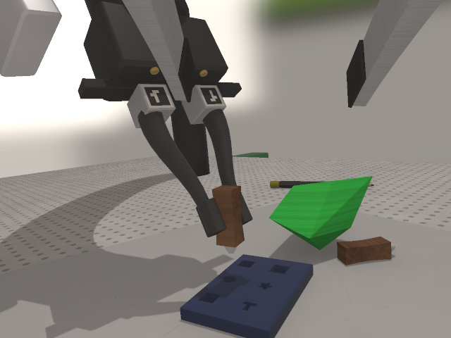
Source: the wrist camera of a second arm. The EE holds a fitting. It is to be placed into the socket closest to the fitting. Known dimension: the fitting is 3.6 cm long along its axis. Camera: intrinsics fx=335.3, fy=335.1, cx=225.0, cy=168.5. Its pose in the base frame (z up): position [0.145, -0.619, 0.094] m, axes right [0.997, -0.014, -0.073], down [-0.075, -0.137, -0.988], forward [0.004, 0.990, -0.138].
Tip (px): (231, 252)
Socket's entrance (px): (229, 279)
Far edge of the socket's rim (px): (229, 275)
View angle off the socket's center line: 64°
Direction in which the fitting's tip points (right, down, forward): [0.07, 0.99, 0.14]
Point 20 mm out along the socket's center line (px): (227, 245)
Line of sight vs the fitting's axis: 68°
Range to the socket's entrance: 19.9 cm
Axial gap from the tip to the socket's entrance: 16.4 mm
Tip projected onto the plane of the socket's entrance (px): (233, 280)
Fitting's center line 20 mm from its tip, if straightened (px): (228, 217)

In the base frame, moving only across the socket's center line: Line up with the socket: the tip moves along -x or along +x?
-x

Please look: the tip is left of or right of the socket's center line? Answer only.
Right

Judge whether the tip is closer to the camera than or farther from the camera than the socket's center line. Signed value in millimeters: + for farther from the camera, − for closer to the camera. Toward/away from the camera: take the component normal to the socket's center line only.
-2.2

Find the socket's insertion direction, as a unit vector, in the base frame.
[0.00, 0.00, -1.00]

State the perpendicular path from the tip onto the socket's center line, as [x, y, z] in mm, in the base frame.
[-2.0, 2.2, 0.0]

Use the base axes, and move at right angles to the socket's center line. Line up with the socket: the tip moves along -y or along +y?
+y

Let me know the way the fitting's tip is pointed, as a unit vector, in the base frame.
[0.00, 0.00, -1.00]
